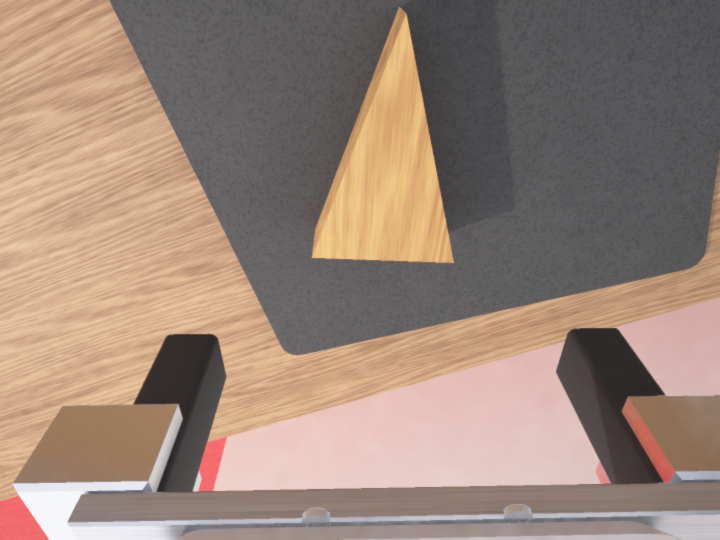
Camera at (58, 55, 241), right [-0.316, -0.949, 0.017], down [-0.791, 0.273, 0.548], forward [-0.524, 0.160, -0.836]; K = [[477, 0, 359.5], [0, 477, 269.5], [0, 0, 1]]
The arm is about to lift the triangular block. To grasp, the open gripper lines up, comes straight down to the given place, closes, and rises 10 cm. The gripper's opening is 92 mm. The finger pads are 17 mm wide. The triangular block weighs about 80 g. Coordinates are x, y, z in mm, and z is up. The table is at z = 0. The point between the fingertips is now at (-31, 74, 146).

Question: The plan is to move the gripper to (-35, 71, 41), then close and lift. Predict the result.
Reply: The fingers miss it, and close on air.

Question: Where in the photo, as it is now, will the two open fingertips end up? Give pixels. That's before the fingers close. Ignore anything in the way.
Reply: (284, 200) and (484, 198)

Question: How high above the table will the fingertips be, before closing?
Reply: 41 mm

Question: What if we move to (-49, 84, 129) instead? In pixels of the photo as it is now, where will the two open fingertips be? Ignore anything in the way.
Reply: (231, 368) and (516, 363)

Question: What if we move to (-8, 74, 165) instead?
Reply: (151, 344) and (583, 337)

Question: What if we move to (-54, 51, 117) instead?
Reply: (335, 328) and (605, 324)

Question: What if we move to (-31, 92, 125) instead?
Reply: (186, 325) and (480, 321)

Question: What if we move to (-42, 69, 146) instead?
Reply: (256, 380) and (581, 375)
